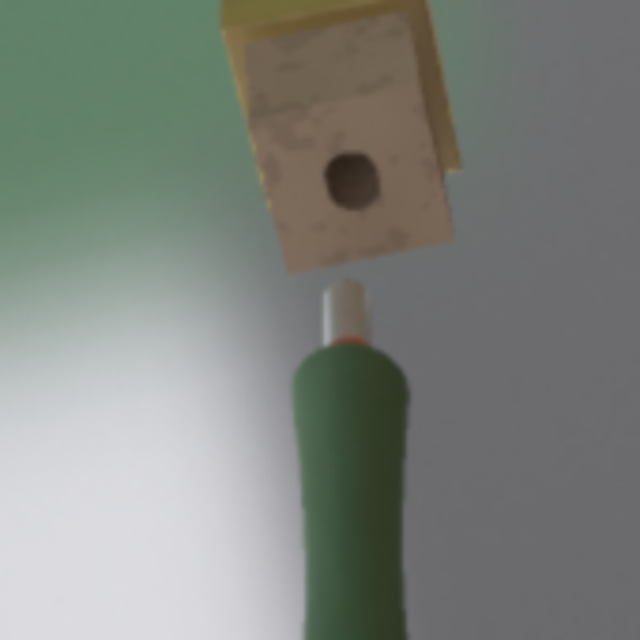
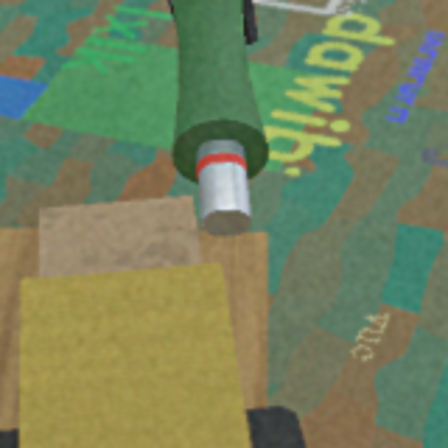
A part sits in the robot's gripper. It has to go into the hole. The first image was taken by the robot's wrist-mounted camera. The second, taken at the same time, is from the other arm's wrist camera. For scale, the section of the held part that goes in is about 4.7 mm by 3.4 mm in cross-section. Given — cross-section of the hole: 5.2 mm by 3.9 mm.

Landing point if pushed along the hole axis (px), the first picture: [347, 297]
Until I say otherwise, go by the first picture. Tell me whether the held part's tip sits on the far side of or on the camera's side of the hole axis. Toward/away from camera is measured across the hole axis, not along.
Far side
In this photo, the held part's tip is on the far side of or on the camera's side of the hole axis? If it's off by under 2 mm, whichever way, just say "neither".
Far side
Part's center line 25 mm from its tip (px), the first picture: [354, 563]
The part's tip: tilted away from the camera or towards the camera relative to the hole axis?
Towards
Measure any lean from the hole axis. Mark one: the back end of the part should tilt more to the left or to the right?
right
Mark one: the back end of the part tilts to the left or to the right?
left
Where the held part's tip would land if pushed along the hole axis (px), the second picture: [227, 227]
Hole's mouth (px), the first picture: [352, 181]
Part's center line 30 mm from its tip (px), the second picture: [210, 30]
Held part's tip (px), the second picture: [226, 223]
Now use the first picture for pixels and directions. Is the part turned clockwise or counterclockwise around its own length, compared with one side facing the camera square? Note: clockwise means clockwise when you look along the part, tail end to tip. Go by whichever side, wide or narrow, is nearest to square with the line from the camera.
Counterclockwise
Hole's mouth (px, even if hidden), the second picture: [120, 257]
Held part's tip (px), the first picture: [348, 302]
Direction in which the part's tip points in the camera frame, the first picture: [-0.01, -0.47, 0.88]
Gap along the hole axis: 0.6 mm
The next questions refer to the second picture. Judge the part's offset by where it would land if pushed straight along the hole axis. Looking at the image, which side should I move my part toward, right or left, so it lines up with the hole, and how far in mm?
Left, 10.1 mm
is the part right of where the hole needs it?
yes
